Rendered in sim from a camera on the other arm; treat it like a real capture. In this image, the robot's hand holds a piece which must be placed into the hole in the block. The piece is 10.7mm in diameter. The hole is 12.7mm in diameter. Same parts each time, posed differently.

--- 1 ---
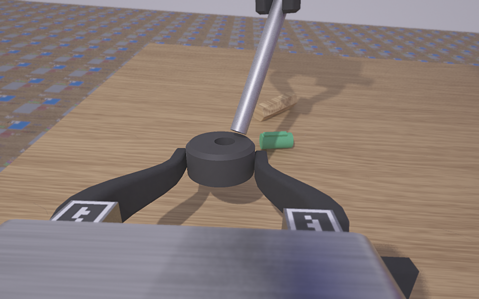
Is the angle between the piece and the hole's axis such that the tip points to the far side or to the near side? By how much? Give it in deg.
23 degrees to the near side
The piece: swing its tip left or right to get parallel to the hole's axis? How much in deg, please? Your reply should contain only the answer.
18 degrees right
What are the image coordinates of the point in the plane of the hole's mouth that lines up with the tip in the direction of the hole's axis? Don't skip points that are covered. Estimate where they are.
(238, 138)

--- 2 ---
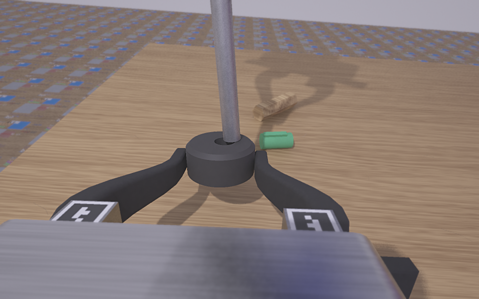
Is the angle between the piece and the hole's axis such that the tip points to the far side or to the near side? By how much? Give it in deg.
2 degrees to the far side
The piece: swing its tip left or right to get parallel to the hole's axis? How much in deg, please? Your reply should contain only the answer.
5 degrees left
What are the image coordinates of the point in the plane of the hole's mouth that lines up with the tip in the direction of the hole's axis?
(231, 139)
